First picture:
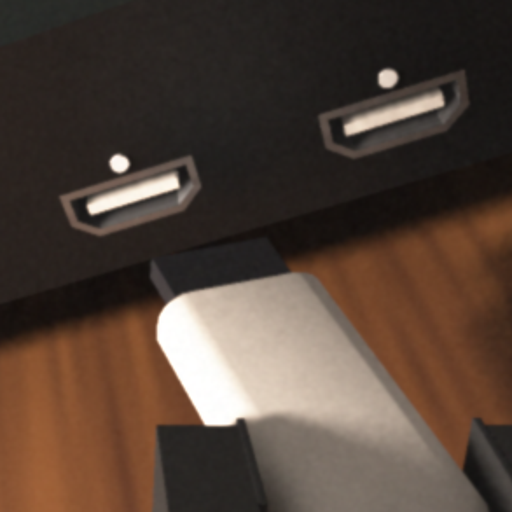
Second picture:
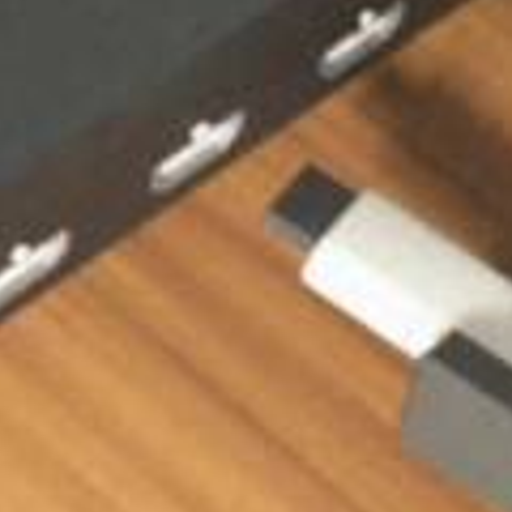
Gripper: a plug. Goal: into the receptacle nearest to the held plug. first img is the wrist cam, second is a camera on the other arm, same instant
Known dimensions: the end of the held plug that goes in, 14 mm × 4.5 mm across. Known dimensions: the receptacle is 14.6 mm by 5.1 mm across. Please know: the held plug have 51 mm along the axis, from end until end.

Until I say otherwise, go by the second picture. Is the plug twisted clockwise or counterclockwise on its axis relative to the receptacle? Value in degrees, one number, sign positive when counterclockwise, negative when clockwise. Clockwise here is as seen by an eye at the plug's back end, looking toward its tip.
-20
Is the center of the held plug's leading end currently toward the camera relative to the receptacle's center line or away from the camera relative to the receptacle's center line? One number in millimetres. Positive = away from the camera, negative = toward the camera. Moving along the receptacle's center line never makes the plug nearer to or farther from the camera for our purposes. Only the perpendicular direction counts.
7.5
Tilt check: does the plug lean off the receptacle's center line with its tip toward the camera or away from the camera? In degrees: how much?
15° toward
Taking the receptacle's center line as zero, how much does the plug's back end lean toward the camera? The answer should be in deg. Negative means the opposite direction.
-15
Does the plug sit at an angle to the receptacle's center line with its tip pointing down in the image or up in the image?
Down
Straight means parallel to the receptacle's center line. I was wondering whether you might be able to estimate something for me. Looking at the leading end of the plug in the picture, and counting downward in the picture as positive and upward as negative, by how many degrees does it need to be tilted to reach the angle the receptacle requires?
-9°
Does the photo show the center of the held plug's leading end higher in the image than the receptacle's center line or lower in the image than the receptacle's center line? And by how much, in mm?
3.8 mm higher
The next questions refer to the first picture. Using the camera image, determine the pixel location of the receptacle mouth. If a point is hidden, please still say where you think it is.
x=133, y=199
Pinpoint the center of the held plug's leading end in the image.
x=206, y=262
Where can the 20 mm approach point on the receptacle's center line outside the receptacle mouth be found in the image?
x=141, y=297
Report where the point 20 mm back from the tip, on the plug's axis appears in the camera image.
x=279, y=372
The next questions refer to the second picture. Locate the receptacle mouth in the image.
x=197, y=153
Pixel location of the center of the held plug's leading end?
x=281, y=195
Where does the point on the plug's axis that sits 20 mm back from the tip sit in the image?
x=402, y=276
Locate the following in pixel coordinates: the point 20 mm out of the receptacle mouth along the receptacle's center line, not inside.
x=298, y=248
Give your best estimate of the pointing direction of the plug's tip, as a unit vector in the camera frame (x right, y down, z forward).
[-0.81, -0.57, 0.17]
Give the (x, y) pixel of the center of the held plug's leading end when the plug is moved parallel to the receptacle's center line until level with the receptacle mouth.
x=232, y=148
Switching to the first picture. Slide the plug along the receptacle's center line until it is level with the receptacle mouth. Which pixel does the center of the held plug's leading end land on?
x=199, y=215
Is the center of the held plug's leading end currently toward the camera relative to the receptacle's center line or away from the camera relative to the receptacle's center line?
Away
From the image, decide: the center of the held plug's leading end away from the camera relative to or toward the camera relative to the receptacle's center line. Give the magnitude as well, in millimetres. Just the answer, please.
3.4 mm away
